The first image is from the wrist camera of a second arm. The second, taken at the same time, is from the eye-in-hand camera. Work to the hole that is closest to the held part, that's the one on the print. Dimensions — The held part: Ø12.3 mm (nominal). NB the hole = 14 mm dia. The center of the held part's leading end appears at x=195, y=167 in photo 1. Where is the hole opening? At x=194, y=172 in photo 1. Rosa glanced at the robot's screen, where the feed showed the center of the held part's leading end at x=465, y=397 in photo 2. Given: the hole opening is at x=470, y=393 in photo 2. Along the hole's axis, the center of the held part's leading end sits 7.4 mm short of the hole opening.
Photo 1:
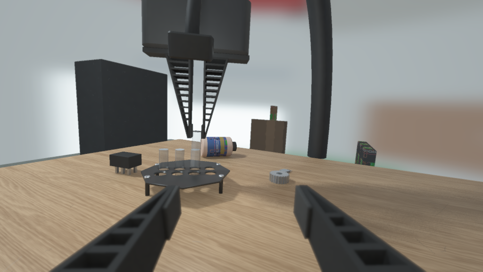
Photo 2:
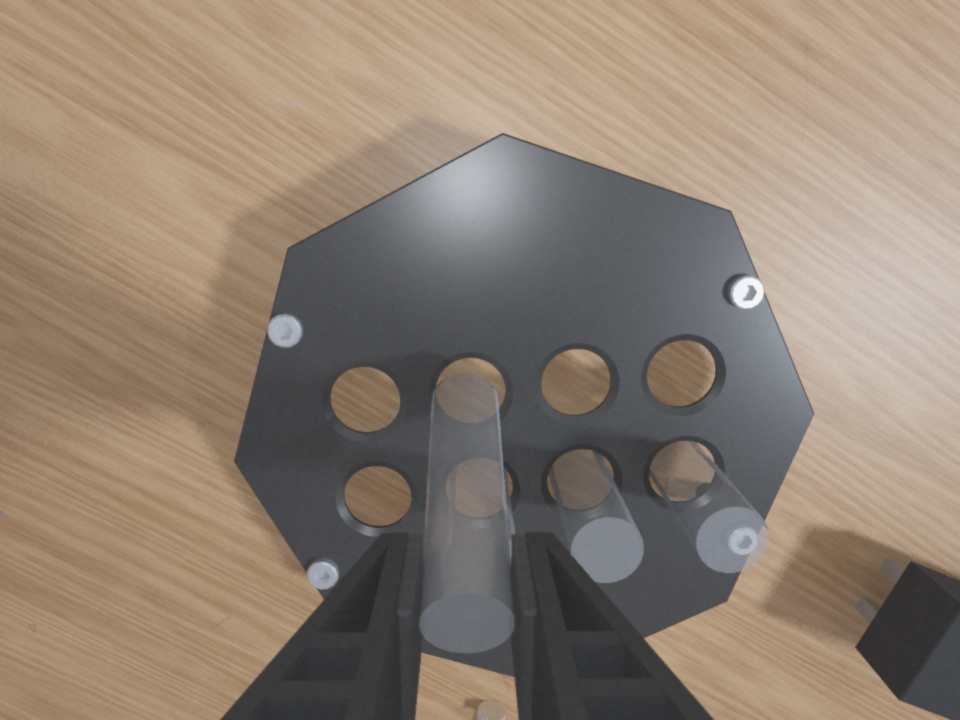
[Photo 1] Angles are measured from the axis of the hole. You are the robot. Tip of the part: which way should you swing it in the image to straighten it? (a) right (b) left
a
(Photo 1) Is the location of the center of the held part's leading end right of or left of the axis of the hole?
right
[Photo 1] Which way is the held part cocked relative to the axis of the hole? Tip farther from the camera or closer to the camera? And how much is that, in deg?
19° closer
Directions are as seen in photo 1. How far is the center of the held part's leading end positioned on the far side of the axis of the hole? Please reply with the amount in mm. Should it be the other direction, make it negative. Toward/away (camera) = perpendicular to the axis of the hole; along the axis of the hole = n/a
-1.6
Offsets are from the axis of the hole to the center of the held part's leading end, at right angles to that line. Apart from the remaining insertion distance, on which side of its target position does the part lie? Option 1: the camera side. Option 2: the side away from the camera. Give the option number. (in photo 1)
1
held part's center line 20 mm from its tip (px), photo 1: x=195, y=152
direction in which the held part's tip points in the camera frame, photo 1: [-0.01, 0.98, -0.19]
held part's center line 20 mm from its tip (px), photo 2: x=465, y=470
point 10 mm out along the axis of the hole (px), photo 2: x=470, y=409
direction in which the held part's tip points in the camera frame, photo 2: [-0.02, -0.55, 0.83]
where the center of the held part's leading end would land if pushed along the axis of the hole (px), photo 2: x=465, y=386
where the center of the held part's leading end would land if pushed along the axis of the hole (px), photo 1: x=195, y=173
